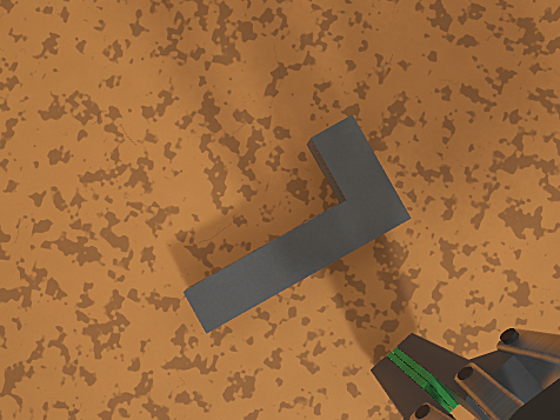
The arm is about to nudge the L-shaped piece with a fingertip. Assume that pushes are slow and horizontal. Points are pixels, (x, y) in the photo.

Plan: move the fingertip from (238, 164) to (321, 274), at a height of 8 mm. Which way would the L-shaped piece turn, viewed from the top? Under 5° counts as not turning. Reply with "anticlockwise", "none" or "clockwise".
anticlockwise
